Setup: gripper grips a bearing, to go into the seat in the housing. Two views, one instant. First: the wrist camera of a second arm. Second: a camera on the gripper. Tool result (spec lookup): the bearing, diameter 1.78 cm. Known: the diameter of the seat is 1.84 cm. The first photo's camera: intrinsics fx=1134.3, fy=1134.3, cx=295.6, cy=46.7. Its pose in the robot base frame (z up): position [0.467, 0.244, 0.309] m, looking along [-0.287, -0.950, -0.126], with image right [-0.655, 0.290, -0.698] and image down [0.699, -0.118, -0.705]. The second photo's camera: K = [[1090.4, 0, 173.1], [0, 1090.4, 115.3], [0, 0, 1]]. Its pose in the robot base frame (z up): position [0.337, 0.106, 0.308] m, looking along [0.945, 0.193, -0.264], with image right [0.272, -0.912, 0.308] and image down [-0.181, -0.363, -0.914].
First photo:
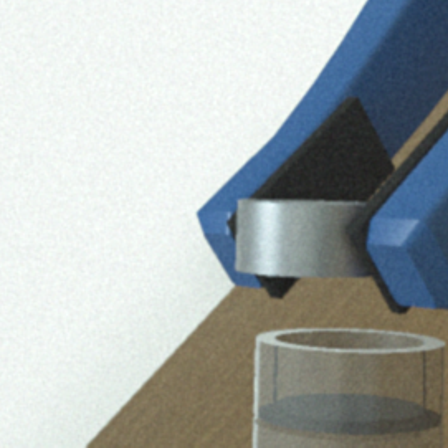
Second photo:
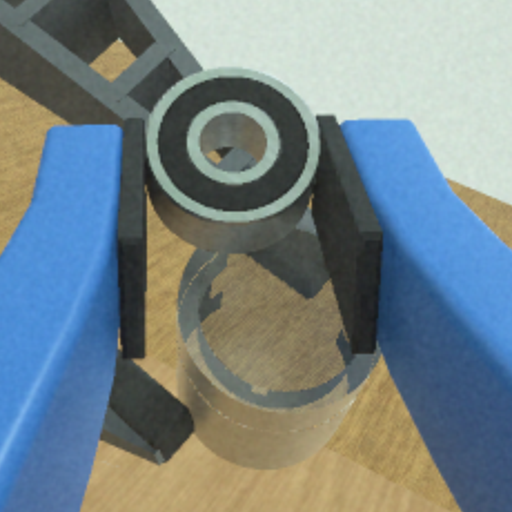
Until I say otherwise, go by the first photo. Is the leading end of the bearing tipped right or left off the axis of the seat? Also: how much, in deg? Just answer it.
0 deg

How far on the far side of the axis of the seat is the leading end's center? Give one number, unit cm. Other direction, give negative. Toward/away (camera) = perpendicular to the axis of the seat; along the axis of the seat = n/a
-1.22

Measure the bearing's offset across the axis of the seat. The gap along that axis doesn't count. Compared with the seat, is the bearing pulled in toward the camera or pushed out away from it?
Pulled in

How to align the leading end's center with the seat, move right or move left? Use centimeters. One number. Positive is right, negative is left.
+0.43

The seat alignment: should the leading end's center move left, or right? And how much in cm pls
right, 0.43 cm
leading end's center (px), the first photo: [314, 271]
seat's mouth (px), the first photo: [350, 339]
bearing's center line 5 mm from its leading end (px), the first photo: [315, 226]
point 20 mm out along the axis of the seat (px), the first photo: [353, 174]
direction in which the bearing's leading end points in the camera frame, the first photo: [-0.03, 0.99, -0.13]
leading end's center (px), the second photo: [229, 175]
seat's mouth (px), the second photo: [283, 306]
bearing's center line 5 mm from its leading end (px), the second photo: [231, 154]
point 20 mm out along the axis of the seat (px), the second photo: [302, 237]
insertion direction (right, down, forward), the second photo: [0.00, 0.47, 0.88]
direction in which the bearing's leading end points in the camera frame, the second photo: [0.00, 0.47, 0.88]
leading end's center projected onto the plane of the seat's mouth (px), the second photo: [225, 208]
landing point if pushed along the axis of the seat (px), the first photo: [312, 351]
